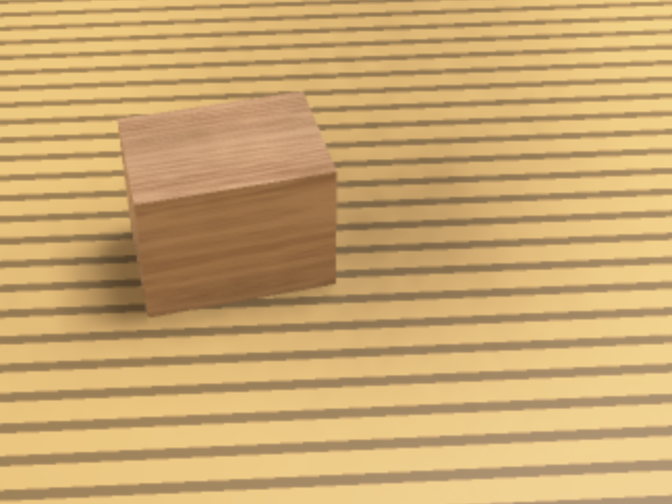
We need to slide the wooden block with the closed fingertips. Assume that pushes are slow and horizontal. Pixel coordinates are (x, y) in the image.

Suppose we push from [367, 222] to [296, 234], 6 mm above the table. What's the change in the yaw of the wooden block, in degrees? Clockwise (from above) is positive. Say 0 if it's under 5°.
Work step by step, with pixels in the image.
In the image, it goes mostly left.
The center of mass is at [227, 202]. Projected to the push's height, it's at [229, 246].
The push's line passes through the center of mass.
Pushing left, through the center of mass, slides it with almost no turn.
Answer: 0
